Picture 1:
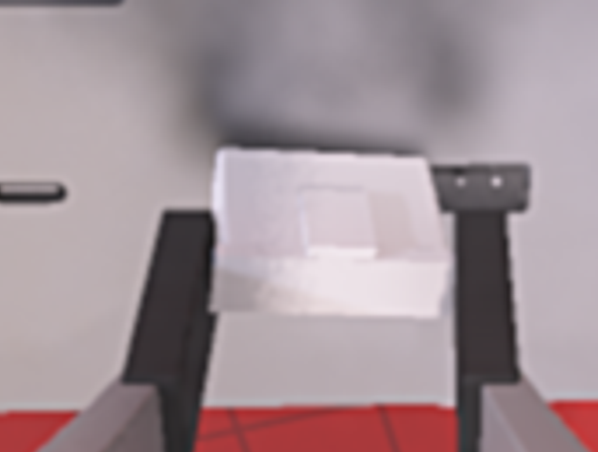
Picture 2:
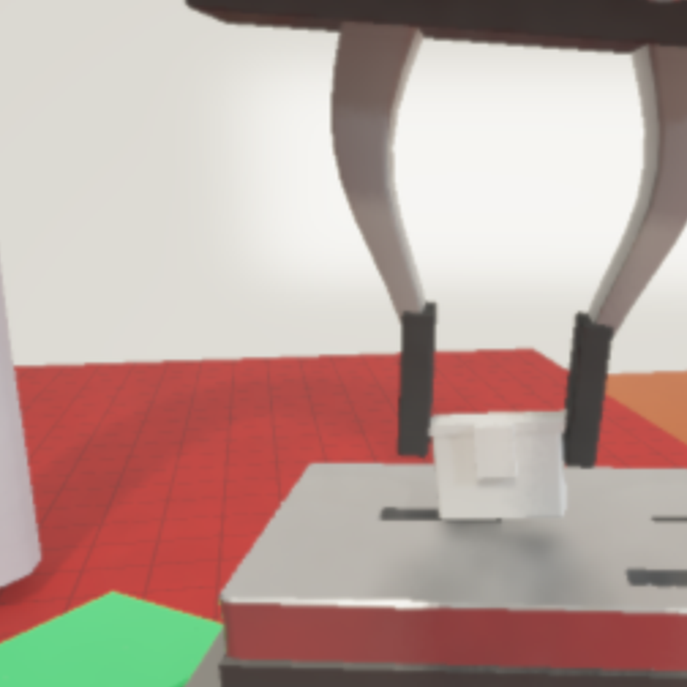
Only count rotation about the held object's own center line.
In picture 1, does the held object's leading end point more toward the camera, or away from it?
away
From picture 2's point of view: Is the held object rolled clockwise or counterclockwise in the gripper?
clockwise
